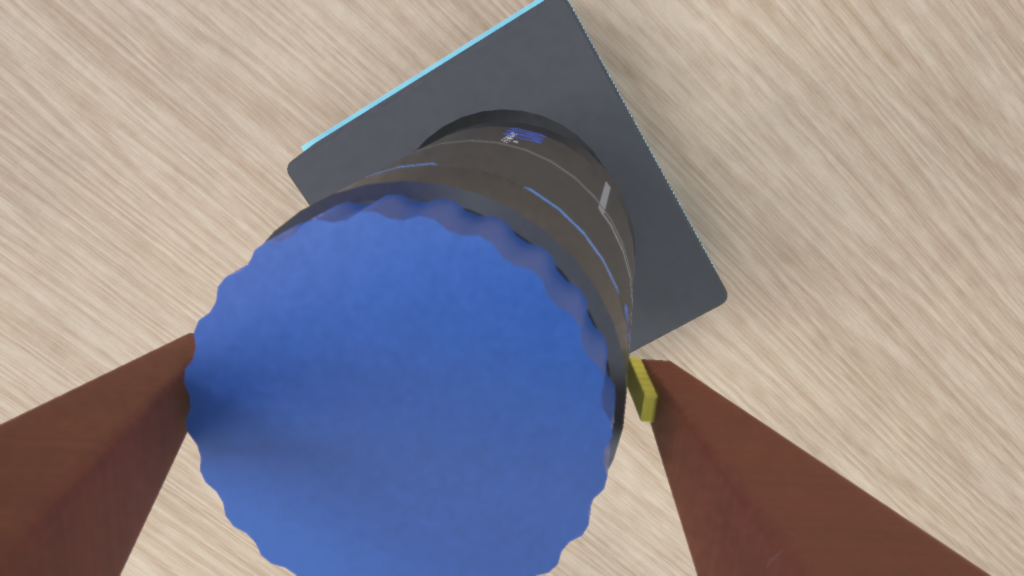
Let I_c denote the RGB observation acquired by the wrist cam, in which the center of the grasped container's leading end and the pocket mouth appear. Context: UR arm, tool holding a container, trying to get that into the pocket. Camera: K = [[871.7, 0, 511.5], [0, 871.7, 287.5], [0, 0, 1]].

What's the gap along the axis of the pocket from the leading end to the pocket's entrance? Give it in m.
Can't tell exactly when looking along the axis: probably 0.0130 to 0.0380 m. A look from the side would settle it.
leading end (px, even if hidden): [507, 249]
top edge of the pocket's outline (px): [504, 109]
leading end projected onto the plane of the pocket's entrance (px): [509, 217]
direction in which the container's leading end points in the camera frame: [0.15, -0.28, 0.95]
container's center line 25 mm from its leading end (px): [489, 276]
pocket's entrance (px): [504, 224]
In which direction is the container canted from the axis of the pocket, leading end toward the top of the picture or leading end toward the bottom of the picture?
down
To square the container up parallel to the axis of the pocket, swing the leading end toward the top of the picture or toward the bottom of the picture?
up
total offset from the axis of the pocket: 0.0025 m
